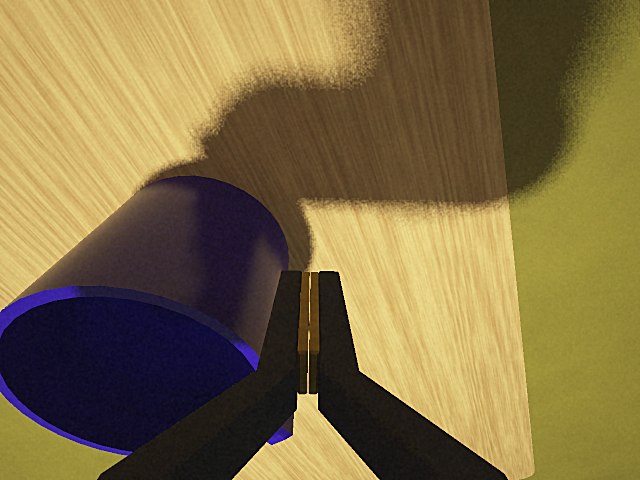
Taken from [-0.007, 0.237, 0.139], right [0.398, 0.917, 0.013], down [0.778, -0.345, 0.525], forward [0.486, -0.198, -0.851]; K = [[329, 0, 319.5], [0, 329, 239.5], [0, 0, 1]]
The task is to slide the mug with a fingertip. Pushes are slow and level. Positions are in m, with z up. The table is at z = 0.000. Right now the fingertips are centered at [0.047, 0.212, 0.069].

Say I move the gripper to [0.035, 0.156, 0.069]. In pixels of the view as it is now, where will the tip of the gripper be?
[116, 323]

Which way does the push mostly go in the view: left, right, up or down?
left

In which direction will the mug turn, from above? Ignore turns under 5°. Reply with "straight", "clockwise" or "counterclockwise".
counterclockwise

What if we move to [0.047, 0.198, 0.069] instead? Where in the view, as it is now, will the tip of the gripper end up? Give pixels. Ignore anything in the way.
[265, 306]

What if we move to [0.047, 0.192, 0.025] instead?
[265, 234]

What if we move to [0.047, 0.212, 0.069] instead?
[309, 291]

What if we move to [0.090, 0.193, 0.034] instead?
[312, 320]

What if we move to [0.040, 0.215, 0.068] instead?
[310, 268]

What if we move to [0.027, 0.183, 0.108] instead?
[93, 419]

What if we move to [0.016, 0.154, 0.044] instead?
[112, 228]
